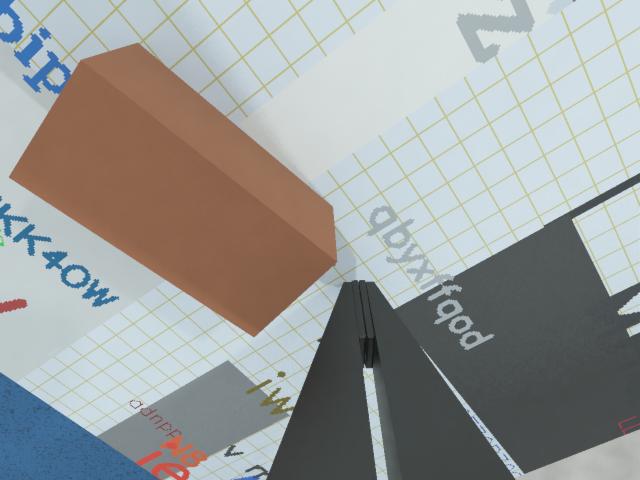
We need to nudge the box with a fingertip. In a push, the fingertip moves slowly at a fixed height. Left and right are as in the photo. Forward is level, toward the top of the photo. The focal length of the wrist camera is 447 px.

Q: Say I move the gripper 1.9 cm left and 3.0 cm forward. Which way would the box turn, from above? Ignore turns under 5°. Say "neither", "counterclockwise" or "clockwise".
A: counterclockwise
